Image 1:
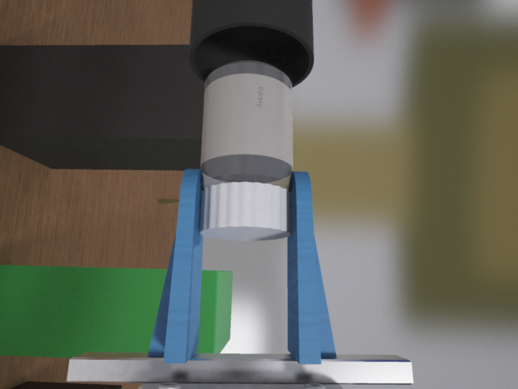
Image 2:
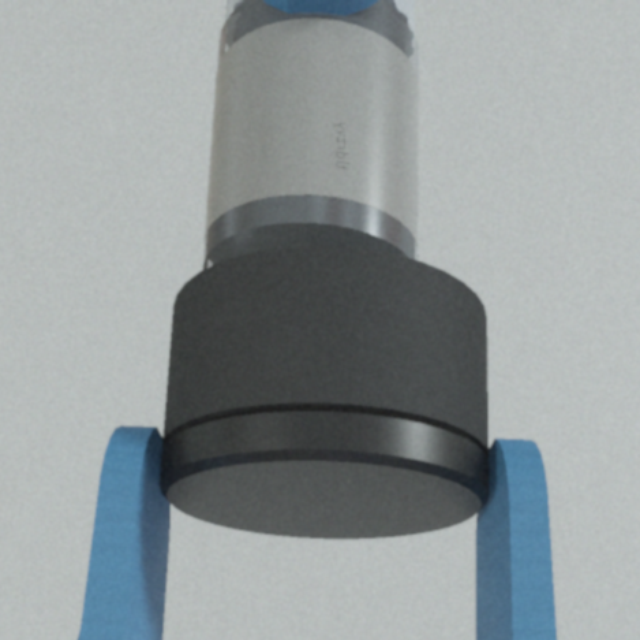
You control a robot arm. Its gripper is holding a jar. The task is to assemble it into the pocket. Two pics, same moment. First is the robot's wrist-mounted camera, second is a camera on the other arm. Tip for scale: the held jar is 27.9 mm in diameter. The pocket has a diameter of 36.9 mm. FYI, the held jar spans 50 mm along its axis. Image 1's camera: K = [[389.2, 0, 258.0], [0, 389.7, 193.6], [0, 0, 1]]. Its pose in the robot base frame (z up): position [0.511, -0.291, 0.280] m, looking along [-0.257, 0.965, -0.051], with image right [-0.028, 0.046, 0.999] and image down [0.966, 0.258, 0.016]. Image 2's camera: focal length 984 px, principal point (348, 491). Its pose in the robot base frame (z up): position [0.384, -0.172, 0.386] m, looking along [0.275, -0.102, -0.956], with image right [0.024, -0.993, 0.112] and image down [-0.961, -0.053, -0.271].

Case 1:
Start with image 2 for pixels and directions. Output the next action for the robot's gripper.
It's lined up and straight, so push it straight in.
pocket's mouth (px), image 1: (251, 64)
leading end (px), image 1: (248, 82)
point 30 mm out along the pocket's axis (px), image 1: (249, 152)
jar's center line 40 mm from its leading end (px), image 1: (246, 201)
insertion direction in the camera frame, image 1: [0.01, -0.97, 0.26]
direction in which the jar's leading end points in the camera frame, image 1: [0.01, -0.97, 0.26]
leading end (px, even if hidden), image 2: (309, 292)
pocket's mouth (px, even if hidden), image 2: (330, 323)
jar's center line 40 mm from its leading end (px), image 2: (320, 31)
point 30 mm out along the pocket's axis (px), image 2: (336, 119)
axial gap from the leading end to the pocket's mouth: 4.6 mm
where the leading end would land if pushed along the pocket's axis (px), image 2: (308, 325)
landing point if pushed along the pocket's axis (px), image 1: (248, 69)
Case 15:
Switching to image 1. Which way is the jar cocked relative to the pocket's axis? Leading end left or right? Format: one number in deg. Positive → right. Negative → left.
0
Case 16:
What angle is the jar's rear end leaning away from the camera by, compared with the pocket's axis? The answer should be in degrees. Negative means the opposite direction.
0
